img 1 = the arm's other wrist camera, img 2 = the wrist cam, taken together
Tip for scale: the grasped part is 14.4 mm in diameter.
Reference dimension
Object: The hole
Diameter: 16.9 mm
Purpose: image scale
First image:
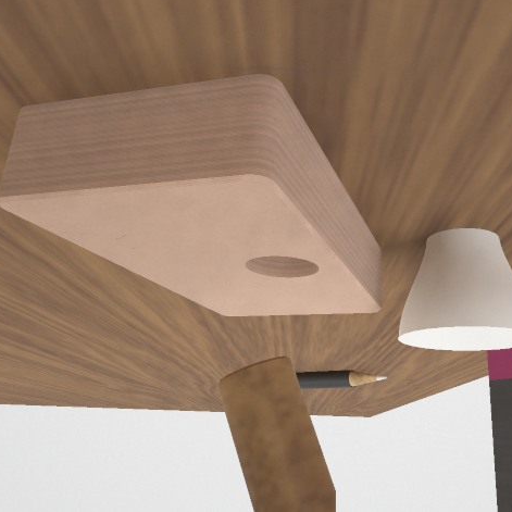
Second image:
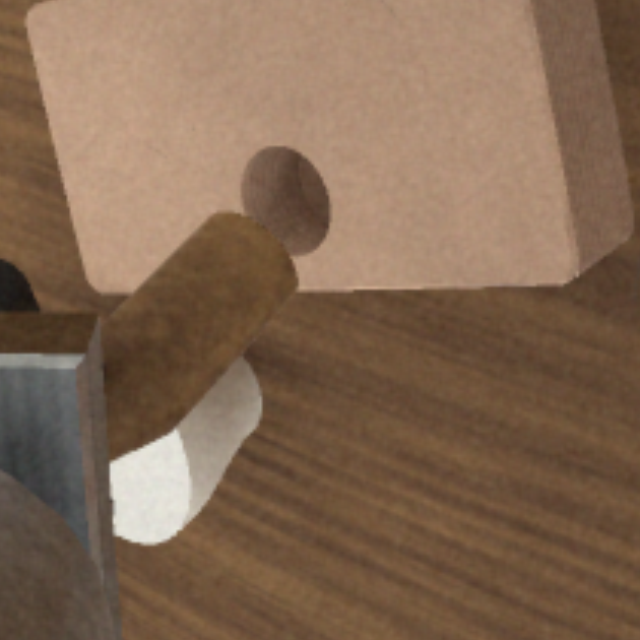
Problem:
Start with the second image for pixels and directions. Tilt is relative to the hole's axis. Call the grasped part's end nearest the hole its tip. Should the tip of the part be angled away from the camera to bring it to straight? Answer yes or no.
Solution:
yes

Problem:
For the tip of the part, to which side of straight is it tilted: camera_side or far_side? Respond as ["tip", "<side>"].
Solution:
["tip", "camera_side"]

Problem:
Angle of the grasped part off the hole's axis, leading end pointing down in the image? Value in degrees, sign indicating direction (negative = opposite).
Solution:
-19

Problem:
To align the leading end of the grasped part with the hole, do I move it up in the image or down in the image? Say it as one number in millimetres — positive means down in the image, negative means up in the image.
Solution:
-4.9

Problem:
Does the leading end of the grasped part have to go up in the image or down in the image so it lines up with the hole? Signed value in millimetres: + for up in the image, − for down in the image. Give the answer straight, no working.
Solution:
4.9

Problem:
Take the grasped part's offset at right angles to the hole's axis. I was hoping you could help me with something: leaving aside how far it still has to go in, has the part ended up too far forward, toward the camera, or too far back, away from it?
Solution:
forward

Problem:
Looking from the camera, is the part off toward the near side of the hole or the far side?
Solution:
Near side

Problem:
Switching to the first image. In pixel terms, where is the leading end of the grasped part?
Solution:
(253, 369)

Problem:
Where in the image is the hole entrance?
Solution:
(282, 267)

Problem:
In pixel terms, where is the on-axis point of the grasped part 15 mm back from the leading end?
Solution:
(279, 449)

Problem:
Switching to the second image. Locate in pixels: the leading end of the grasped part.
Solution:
(252, 255)

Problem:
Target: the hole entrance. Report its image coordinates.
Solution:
(284, 201)

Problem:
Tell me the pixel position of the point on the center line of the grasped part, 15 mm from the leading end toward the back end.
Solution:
(178, 334)

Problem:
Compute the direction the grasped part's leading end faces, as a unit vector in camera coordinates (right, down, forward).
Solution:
[0.58, -0.59, 0.56]

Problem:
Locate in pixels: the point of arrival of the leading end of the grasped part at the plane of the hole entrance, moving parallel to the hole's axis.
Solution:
(366, 204)

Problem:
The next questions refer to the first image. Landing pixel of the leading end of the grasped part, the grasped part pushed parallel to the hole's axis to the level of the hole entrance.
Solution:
(263, 246)

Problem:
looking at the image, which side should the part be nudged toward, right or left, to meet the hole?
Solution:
right

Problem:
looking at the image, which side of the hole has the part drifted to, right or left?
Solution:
left
